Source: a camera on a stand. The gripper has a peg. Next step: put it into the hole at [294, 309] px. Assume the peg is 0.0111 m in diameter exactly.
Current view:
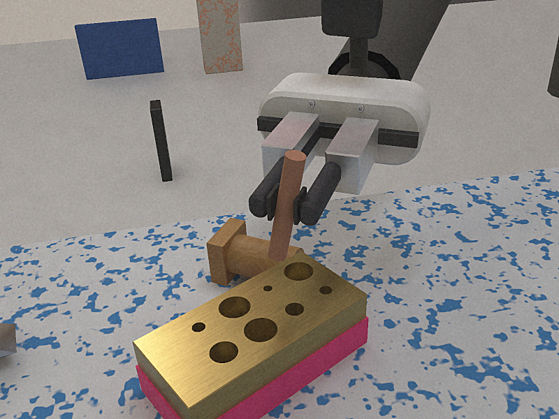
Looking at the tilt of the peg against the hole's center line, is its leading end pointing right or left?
Left
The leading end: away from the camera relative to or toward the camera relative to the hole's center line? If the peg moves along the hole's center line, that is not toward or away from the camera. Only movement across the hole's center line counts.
Away
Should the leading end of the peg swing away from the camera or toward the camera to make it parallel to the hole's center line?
Toward
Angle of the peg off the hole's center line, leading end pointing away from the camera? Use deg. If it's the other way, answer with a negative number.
3
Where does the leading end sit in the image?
(277, 254)
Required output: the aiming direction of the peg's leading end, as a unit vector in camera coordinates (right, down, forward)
[-0.14, 0.81, 0.57]
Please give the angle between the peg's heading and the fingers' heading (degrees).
89
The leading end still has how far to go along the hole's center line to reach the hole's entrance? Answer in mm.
33 mm
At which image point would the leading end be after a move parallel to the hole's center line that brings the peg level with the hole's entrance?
(279, 297)
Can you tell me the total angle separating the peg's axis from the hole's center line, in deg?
11
